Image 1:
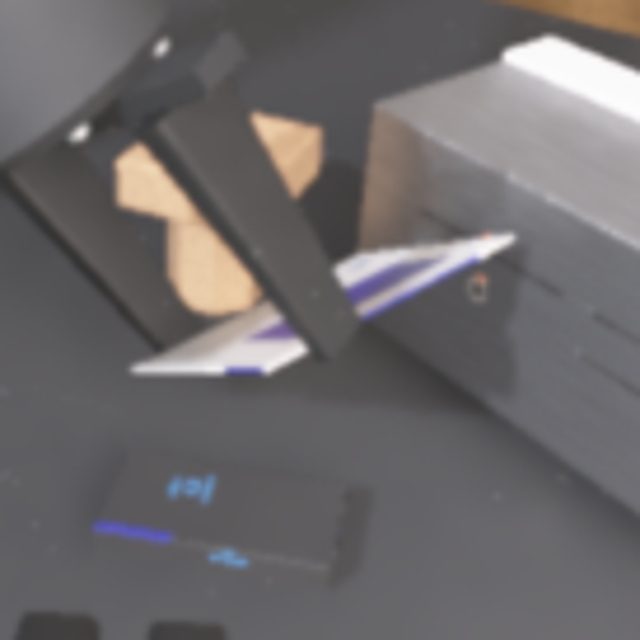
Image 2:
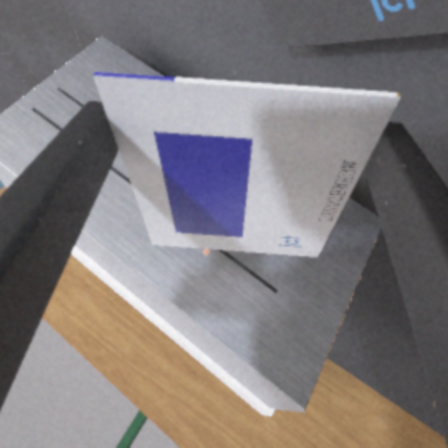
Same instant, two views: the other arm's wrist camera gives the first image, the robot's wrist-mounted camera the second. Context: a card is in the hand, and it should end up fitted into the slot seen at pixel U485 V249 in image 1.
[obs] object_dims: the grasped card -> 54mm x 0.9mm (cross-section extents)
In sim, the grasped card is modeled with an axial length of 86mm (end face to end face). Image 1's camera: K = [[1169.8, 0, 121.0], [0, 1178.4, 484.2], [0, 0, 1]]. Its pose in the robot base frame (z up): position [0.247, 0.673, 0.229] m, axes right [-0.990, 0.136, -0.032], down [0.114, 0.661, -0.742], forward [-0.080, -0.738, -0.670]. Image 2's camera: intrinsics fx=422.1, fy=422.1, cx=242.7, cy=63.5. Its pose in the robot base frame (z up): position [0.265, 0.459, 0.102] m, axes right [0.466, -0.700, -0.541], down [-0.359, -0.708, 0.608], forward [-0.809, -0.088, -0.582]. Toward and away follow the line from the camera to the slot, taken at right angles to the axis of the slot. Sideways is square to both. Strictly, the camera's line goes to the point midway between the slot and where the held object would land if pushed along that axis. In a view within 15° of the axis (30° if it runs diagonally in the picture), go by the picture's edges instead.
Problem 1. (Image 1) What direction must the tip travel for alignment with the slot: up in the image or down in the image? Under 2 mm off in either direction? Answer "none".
down
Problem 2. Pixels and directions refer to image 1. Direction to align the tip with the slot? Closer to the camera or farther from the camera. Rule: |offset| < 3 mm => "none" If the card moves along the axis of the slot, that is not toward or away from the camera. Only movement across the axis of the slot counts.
closer
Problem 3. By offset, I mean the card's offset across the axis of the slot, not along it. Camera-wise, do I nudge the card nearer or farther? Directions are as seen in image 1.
nearer
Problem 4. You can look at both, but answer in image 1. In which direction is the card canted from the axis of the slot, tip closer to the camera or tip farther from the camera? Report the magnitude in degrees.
6° farther
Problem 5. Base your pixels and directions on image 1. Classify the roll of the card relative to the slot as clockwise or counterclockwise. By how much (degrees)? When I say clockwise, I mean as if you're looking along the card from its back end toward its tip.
29° counterclockwise
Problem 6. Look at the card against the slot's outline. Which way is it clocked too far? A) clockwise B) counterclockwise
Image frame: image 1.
B
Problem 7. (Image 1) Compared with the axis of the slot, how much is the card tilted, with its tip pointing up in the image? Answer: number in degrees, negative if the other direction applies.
4
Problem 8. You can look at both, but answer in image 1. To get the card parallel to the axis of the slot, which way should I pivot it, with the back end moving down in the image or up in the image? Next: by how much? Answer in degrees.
4° up
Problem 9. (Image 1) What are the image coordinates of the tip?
(431, 247)
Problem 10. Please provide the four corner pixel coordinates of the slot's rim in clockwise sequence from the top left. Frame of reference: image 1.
(419, 207), (560, 291), (559, 296), (419, 211)
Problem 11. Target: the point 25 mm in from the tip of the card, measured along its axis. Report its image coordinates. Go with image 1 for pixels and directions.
(368, 280)
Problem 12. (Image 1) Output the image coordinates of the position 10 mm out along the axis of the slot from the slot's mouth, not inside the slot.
(458, 260)
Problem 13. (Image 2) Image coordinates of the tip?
(234, 249)
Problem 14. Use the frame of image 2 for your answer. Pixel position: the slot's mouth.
(212, 243)
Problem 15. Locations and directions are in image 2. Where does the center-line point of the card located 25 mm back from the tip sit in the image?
(237, 219)
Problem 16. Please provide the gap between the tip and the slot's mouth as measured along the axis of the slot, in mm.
12.3
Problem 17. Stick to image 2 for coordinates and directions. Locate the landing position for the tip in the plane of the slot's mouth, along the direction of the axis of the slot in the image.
(230, 259)
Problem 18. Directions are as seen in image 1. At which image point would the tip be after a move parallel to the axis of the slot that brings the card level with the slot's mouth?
(464, 234)
